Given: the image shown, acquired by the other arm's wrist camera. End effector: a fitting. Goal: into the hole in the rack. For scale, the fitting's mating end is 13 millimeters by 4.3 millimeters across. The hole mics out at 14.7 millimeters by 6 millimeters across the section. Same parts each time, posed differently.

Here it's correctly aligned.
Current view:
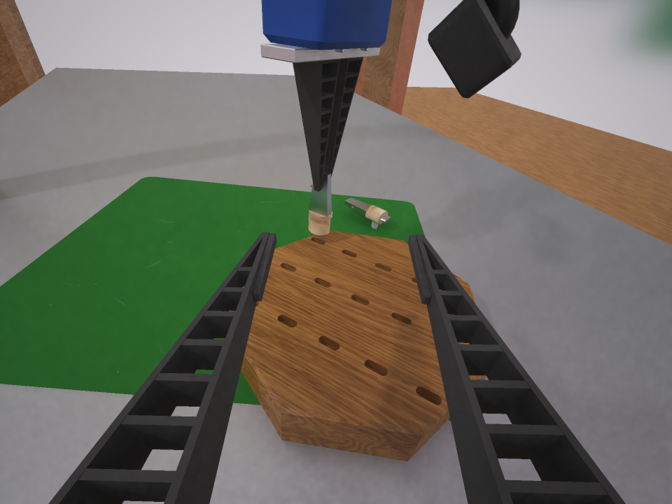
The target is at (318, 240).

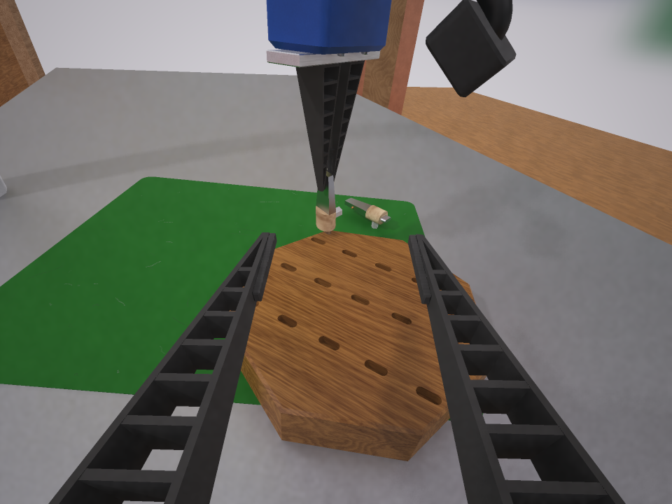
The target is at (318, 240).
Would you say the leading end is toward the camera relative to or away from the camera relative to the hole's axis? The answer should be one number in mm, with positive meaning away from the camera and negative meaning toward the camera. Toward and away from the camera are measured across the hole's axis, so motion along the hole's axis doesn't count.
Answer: 13

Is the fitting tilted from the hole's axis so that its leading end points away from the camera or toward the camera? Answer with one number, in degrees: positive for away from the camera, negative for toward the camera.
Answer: 7

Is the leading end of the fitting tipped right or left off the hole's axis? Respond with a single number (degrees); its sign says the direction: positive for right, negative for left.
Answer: 3
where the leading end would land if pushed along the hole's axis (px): (325, 233)
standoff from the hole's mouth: 3 mm

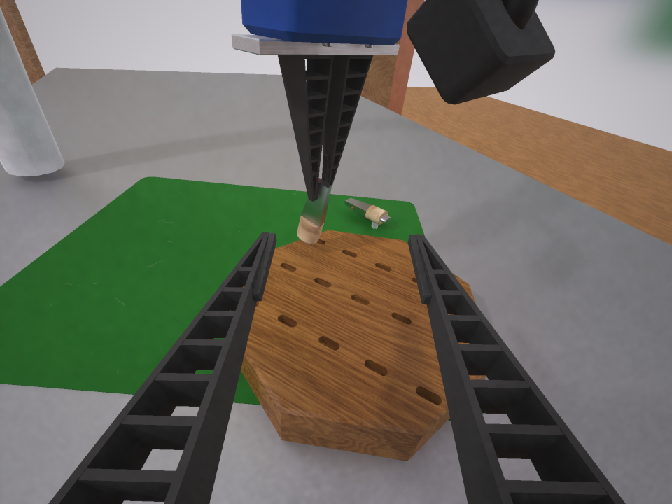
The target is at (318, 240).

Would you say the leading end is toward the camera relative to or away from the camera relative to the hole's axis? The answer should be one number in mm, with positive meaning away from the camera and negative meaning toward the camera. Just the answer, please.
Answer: -17

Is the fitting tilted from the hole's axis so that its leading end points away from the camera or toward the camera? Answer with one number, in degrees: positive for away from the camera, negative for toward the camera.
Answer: 10

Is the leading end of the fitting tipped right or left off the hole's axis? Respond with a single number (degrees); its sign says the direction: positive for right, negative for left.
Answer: -10
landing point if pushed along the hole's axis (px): (305, 251)
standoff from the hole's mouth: 10 mm

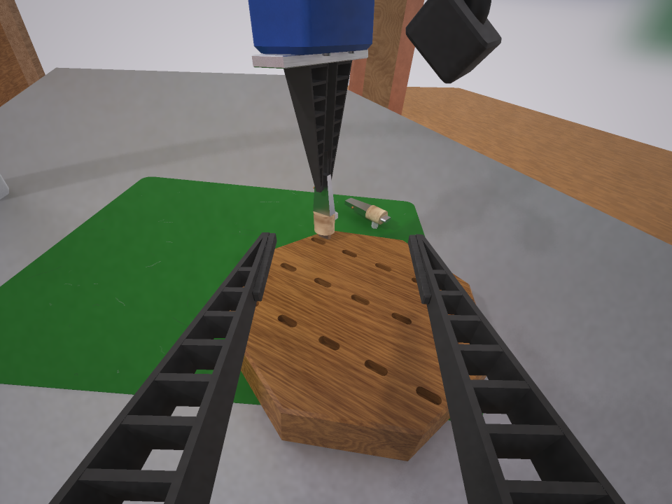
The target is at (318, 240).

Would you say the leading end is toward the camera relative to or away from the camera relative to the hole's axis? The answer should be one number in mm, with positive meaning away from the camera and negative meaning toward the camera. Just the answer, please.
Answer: 6

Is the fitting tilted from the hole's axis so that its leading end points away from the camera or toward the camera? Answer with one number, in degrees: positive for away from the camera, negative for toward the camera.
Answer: -2

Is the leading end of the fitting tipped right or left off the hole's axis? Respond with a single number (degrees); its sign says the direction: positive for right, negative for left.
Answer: 5
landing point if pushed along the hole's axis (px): (324, 237)
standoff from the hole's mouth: 1 mm

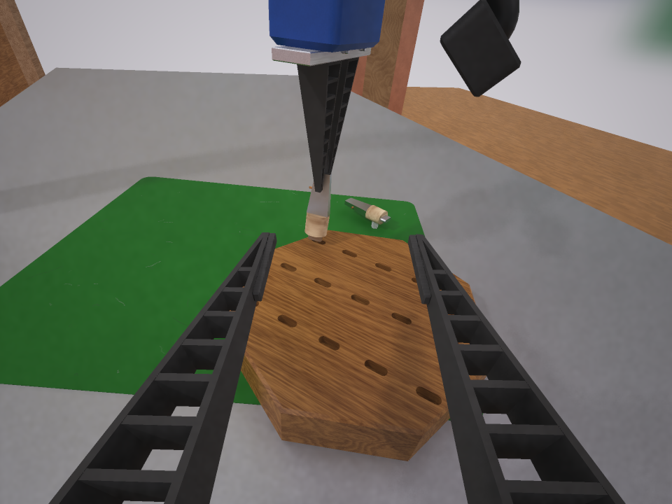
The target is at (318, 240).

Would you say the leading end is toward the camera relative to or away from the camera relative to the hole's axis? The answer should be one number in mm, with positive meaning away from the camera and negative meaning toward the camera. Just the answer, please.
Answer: -6

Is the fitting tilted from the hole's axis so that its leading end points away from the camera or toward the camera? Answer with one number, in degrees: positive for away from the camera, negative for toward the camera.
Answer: -6

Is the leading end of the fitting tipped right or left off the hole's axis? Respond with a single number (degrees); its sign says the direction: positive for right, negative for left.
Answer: -4
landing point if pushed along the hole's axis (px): (314, 244)
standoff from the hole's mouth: 5 mm

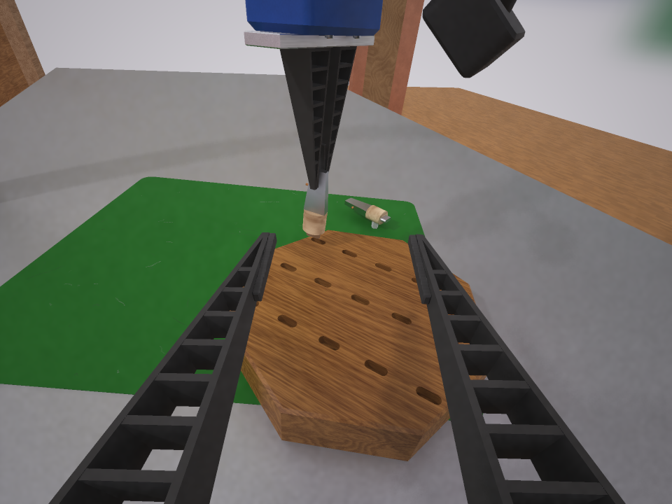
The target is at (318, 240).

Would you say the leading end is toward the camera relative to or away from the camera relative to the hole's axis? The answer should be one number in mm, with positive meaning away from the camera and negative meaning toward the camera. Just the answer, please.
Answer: -9

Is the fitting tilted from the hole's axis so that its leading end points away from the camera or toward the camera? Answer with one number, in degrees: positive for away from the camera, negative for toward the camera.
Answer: 1

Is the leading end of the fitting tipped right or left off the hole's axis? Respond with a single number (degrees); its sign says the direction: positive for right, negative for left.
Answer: -2
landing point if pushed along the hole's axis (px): (312, 246)
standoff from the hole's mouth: 11 mm

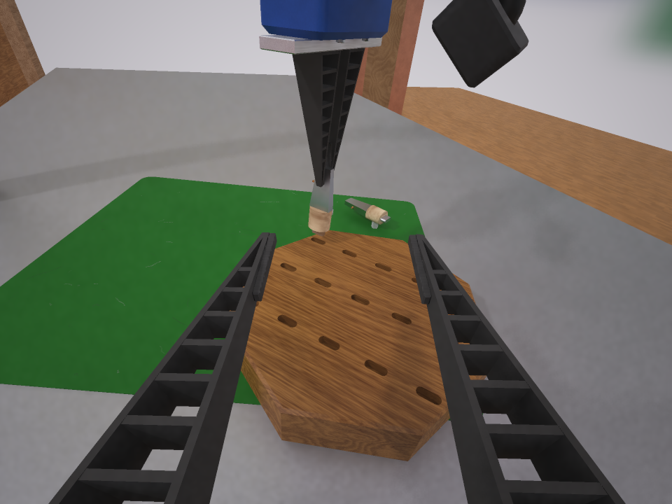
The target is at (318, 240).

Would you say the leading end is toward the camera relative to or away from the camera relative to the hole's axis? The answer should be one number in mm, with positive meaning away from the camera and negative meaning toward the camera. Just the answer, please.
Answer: -3

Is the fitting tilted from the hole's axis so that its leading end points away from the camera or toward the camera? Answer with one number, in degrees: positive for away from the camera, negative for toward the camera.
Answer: -2

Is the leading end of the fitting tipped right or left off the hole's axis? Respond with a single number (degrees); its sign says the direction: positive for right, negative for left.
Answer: -2
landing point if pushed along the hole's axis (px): (317, 242)
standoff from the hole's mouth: 10 mm

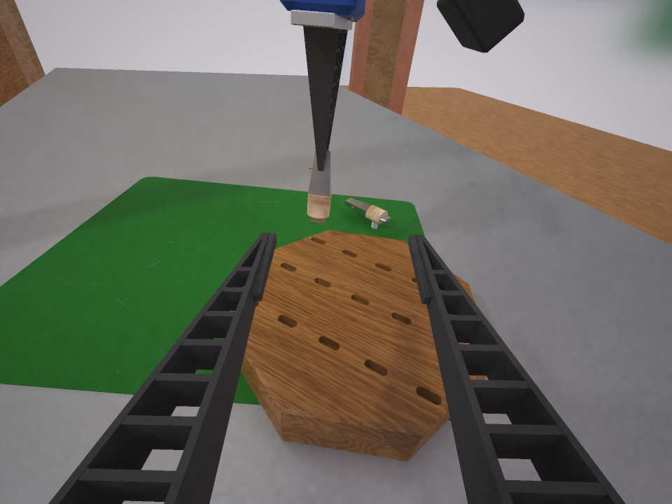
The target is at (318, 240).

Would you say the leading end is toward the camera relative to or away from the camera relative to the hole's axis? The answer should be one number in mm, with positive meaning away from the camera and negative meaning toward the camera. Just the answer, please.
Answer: 1

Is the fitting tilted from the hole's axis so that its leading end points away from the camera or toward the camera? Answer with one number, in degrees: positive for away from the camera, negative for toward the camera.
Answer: -7

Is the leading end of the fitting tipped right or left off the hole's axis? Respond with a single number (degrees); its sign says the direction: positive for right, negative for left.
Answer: -1
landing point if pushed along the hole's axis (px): (316, 240)
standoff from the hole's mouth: 20 mm
